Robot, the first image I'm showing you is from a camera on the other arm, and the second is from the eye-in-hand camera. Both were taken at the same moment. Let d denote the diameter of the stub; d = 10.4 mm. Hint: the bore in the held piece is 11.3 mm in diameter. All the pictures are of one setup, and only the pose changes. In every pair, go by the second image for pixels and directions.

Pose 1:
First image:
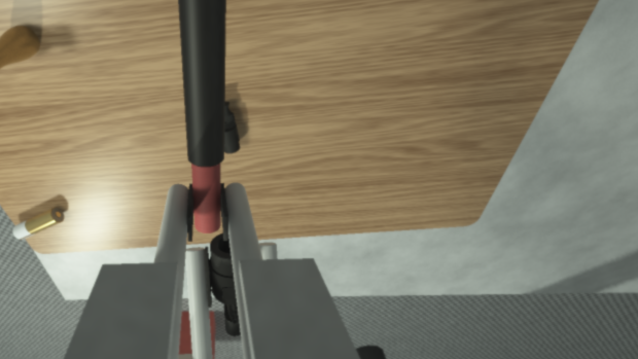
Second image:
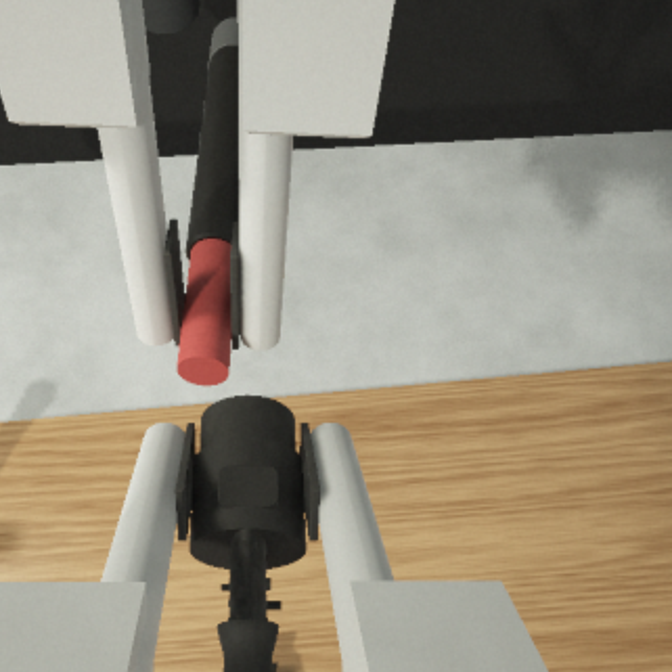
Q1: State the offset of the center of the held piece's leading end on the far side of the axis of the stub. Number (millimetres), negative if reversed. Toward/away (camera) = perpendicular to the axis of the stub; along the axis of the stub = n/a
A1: -1
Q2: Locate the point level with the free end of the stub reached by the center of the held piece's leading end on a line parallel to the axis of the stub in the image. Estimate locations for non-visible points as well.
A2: (250,373)
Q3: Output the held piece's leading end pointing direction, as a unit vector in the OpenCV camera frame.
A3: [0.00, -0.87, 0.49]
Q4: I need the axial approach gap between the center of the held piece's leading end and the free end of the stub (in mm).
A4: 11 mm

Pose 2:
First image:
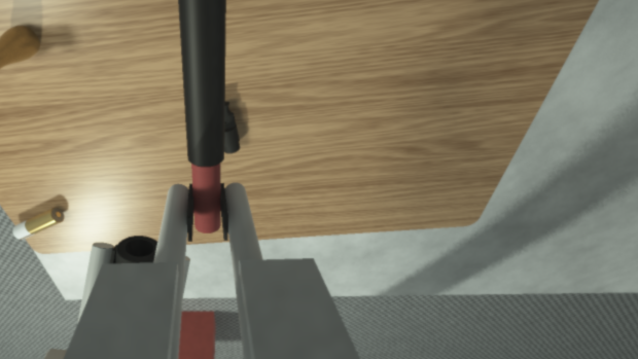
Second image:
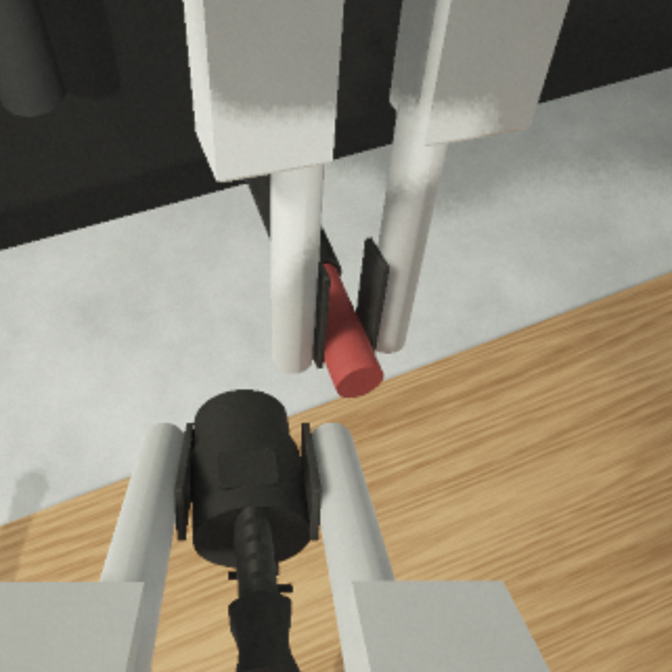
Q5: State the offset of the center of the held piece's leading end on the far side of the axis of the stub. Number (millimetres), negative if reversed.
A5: -13
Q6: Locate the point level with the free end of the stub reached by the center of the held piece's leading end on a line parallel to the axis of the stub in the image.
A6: (232,395)
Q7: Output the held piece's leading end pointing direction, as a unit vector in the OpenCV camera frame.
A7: [-0.09, -0.79, 0.61]
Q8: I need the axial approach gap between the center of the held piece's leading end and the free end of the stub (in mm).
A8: 6 mm
